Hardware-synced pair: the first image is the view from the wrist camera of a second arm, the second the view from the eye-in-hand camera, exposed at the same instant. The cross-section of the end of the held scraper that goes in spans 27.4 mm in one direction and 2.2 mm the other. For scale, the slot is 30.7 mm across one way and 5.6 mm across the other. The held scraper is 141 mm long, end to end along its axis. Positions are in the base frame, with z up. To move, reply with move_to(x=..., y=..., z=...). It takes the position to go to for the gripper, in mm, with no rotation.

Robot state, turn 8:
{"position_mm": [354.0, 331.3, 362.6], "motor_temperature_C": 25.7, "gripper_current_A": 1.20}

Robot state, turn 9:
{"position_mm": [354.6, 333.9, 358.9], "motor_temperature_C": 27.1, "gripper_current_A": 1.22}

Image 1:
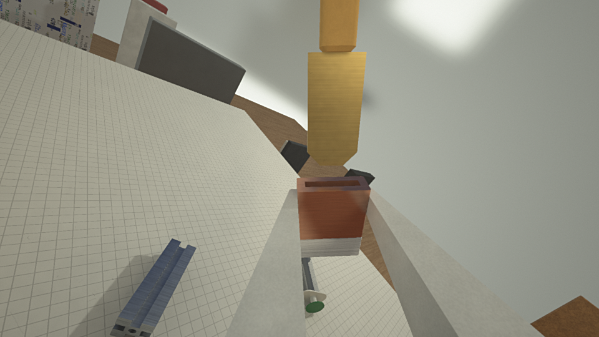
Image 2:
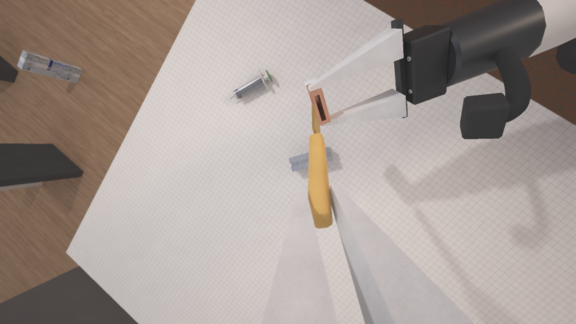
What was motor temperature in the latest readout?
27.1 C

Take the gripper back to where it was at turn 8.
move_to(x=354.0, y=331.3, z=362.6)
